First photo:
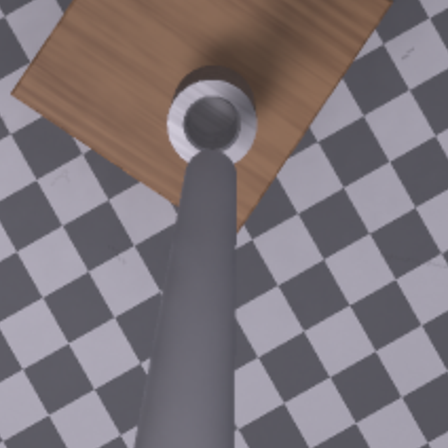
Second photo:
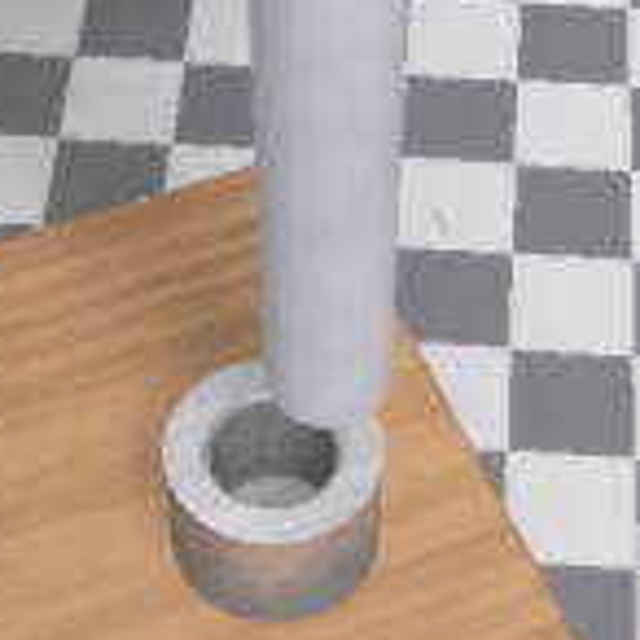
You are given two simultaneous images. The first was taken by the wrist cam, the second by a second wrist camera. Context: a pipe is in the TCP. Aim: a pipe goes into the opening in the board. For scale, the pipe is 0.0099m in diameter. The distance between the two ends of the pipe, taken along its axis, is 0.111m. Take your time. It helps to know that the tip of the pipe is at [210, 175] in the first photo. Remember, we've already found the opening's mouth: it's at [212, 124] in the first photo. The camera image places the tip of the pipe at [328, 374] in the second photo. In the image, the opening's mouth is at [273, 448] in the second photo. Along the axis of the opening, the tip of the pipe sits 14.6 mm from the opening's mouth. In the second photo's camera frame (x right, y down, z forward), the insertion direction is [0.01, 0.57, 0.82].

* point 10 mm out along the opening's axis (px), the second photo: [271, 379]
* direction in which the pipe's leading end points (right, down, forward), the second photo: [0.02, 0.57, 0.82]
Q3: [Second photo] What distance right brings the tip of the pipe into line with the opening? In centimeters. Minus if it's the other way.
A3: -0.4
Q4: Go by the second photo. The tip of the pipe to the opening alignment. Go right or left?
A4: left
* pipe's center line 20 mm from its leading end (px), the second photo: [328, 206]
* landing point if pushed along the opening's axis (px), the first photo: [212, 150]
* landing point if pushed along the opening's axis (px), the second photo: [326, 477]
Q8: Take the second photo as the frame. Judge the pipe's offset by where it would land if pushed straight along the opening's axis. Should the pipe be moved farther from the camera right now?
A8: Yes
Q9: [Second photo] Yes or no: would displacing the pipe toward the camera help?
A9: No
